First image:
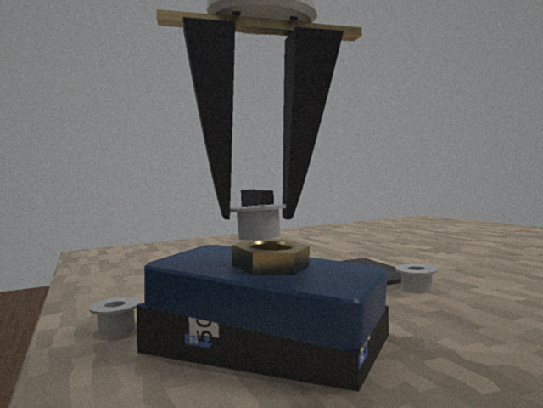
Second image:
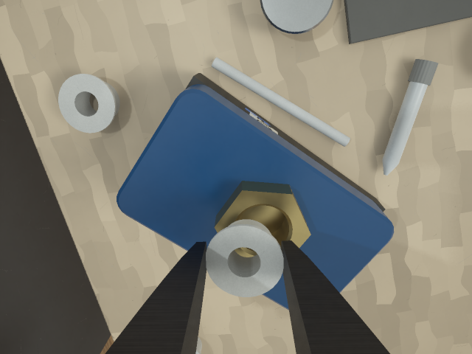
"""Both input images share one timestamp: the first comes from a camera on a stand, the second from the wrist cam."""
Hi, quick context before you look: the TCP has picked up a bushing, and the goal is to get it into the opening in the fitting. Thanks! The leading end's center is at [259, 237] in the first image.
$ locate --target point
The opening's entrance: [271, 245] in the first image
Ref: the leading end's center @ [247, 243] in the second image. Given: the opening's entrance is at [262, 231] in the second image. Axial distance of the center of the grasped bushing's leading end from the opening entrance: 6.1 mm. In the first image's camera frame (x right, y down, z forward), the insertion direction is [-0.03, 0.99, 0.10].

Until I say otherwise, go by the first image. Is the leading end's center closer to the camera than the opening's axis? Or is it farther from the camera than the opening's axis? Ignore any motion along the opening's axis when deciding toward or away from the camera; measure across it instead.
closer

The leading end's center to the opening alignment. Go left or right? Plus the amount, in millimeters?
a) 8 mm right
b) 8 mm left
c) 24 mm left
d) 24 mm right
a

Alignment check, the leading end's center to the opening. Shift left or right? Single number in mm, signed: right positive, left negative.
8

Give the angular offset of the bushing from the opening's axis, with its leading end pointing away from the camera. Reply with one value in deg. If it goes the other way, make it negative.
-4

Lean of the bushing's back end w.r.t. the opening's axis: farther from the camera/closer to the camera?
farther

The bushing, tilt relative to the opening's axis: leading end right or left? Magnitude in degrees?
6° right

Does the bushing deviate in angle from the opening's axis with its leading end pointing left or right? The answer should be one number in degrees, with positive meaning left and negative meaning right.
-6

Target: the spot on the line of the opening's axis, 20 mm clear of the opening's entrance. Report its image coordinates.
[272, 214]

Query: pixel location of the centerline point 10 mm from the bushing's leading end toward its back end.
[258, 221]

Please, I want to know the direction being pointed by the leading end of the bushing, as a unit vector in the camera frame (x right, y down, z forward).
[0.07, 1.00, 0.03]

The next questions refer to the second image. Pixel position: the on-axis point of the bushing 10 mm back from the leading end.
[245, 252]

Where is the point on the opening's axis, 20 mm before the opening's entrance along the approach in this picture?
[265, 251]

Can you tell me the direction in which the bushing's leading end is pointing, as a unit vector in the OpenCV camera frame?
[0.10, -0.26, 0.96]

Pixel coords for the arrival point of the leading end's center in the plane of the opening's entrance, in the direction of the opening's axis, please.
[247, 237]

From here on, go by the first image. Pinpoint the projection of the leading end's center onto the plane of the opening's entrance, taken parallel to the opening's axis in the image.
[259, 246]
